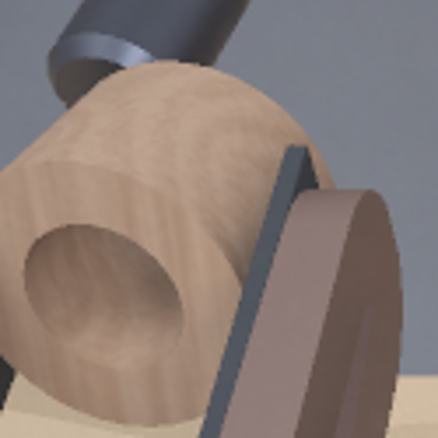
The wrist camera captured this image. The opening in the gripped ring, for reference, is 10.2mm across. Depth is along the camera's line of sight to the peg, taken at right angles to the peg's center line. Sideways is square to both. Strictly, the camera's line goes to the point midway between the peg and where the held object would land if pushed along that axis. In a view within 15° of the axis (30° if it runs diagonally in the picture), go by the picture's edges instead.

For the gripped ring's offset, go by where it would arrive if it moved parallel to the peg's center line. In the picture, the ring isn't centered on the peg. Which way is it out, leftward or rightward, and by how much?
Rightward, 7.9 mm
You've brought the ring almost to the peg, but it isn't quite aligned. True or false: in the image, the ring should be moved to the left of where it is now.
True
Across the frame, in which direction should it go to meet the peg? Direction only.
left
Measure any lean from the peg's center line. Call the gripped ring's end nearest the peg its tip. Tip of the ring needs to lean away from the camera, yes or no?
No
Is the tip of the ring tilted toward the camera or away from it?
away
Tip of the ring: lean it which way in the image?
Left
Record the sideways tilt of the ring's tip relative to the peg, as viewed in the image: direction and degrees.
Right, 9.5°
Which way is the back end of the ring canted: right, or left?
It's canted left.
